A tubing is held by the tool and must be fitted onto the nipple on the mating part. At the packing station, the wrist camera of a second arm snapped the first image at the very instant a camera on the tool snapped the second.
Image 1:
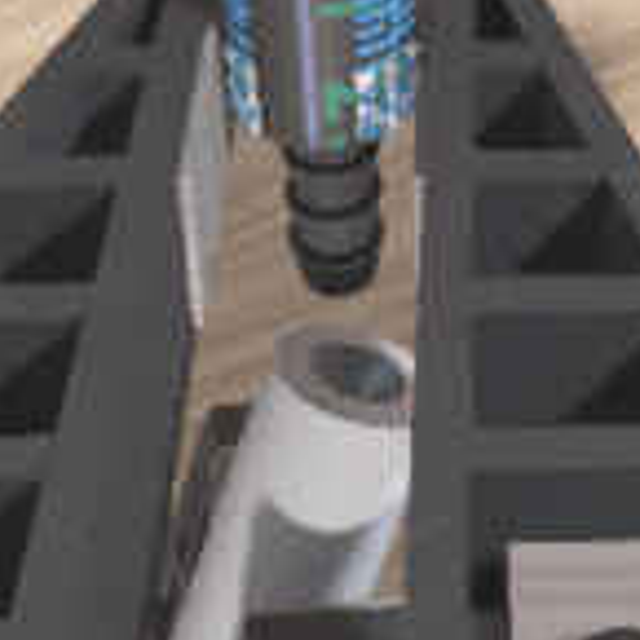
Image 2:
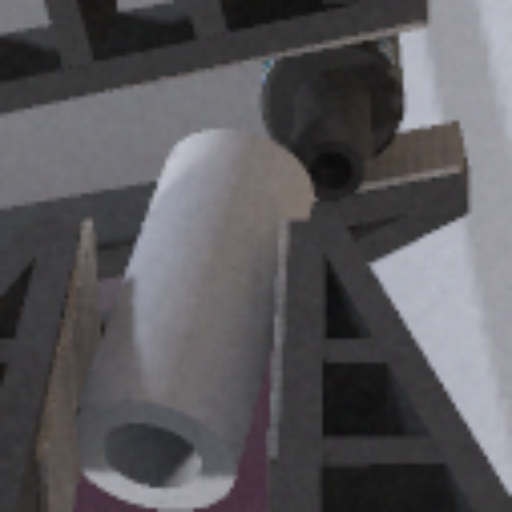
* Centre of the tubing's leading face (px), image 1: (359, 372)
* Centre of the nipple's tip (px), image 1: (339, 271)
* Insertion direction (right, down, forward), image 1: [0.00, -0.83, -0.55]
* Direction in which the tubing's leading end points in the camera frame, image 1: [0.33, -0.90, -0.27]
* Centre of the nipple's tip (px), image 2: (331, 170)
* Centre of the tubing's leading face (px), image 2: (239, 183)
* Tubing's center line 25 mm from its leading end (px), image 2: (160, 429)
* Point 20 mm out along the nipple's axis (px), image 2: (330, 273)
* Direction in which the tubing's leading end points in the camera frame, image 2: [0.17, -0.69, 0.71]
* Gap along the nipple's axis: 2.5 mm
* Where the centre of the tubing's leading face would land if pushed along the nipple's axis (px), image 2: (241, 171)
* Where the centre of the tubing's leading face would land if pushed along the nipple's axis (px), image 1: (357, 344)
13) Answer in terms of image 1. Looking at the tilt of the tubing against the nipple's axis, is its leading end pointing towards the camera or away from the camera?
Away
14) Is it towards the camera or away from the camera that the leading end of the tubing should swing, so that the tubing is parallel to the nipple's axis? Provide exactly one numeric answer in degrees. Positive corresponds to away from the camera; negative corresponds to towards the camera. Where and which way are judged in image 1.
-14
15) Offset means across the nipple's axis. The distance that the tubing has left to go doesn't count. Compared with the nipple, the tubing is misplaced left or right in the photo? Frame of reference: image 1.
Right
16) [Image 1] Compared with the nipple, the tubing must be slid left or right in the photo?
Left
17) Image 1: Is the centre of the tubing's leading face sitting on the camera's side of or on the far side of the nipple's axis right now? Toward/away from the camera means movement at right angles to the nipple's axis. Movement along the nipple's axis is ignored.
Camera's side
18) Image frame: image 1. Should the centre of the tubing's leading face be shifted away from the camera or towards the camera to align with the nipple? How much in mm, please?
Away, 7.1 mm
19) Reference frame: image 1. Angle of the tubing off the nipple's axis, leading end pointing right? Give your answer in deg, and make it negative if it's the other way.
21
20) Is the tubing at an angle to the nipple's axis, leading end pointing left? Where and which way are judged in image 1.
No
